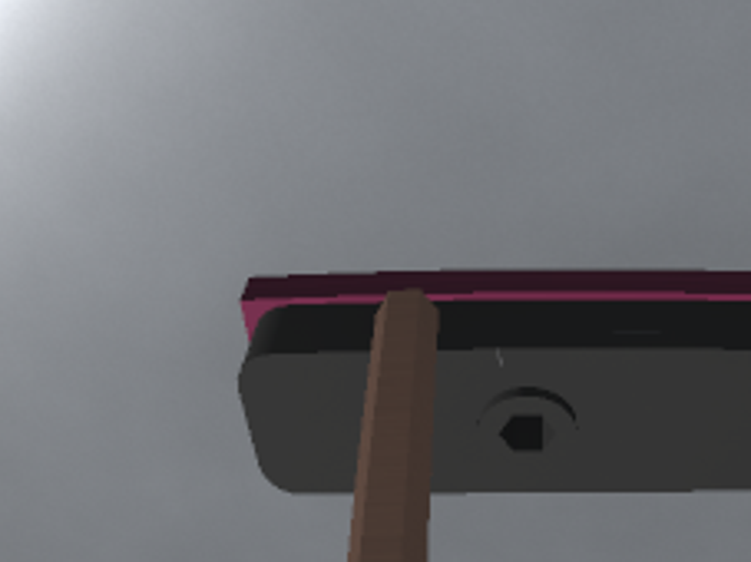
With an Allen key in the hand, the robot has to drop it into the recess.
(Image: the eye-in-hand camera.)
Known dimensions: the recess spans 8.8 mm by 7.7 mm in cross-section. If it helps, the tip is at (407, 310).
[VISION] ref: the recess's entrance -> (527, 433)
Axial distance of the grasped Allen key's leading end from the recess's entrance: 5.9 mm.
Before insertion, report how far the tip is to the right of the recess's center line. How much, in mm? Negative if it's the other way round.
-18.3

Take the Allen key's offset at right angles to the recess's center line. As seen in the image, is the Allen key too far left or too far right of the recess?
Too far left

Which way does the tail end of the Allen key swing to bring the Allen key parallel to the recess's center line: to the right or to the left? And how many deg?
2.7° left

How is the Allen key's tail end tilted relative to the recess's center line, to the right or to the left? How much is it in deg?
2.7° right

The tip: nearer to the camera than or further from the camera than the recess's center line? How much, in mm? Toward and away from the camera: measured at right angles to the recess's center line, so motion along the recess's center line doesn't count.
25.6 mm nearer

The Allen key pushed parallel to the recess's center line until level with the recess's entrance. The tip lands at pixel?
(412, 285)
